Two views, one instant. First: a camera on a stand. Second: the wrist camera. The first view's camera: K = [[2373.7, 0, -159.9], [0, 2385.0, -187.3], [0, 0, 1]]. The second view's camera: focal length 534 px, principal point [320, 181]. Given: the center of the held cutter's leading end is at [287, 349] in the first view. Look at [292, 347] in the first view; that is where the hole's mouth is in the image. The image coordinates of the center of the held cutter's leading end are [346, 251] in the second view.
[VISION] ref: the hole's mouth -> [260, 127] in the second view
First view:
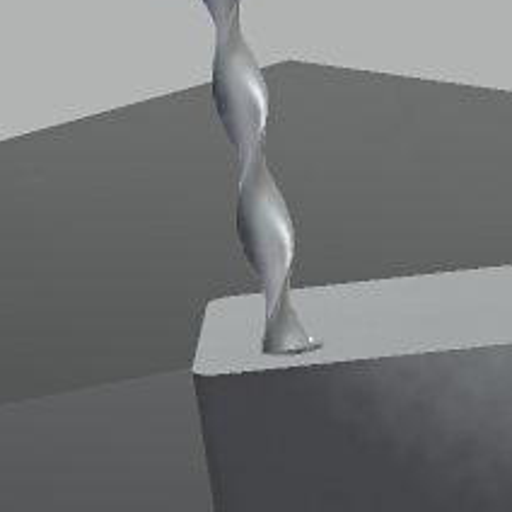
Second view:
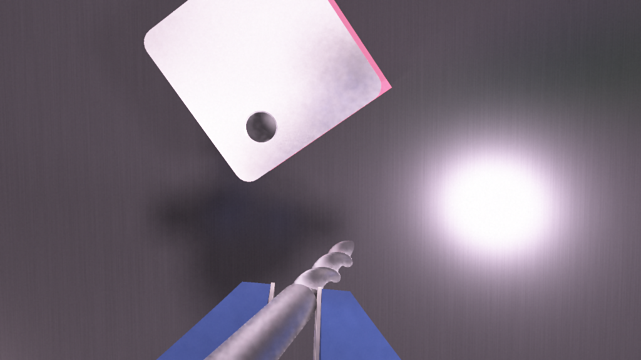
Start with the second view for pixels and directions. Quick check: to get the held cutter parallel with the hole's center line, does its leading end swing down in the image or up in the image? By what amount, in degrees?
Up, 9 degrees

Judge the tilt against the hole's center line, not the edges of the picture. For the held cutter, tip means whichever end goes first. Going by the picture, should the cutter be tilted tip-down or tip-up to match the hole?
tip-up
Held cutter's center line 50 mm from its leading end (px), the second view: [294, 306]

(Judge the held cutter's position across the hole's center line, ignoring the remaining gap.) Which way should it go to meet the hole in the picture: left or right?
Left

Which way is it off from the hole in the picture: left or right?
Right
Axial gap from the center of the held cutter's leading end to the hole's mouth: 9 mm

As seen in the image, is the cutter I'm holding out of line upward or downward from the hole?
downward

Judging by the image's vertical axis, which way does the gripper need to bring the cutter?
Up
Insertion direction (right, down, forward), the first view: [0.15, 0.99, -0.02]

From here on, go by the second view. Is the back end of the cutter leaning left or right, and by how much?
Left, 9°

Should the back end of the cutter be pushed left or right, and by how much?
Right, 9°
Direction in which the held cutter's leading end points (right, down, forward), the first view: [0.14, 0.96, -0.23]
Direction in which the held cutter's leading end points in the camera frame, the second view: [0.22, -0.05, 0.97]
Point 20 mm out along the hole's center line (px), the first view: [268, 196]
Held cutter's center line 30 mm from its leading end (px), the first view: [239, 93]
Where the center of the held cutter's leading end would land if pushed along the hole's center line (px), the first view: [298, 423]
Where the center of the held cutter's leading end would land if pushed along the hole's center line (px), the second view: [347, 241]

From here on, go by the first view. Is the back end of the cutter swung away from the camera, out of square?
Yes
